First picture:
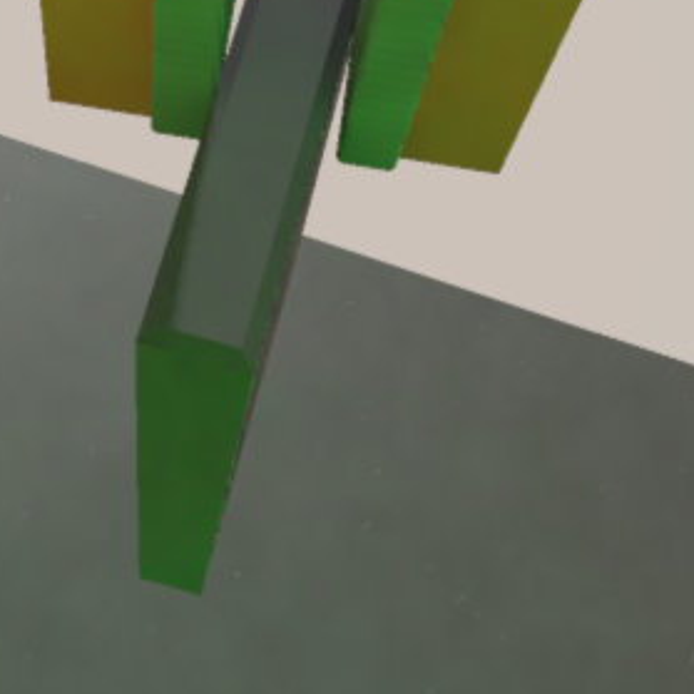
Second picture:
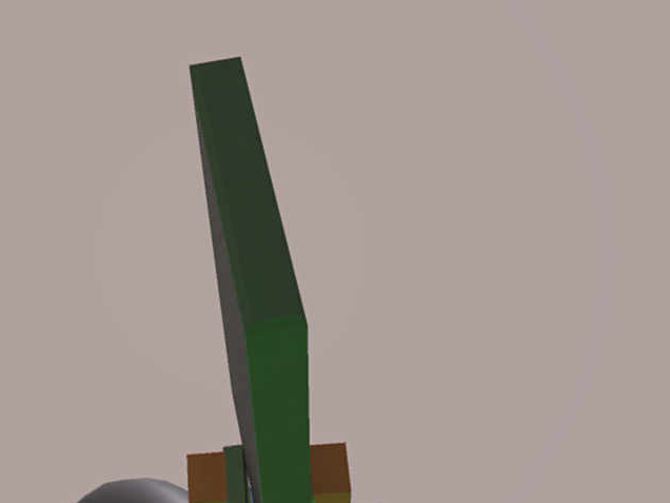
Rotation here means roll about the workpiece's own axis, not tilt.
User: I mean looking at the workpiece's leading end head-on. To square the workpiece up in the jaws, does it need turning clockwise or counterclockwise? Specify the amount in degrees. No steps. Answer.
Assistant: clockwise, 7°
